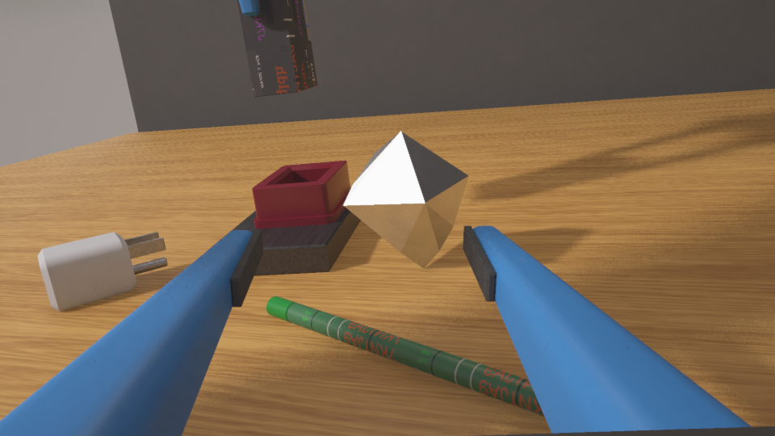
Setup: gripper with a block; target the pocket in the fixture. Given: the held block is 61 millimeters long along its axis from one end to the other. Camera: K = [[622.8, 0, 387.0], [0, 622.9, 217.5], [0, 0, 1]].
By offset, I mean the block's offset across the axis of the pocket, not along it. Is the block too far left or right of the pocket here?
left
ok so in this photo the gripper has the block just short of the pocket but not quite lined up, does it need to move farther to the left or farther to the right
farther to the right
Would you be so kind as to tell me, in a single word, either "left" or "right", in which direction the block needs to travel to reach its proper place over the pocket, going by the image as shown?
right
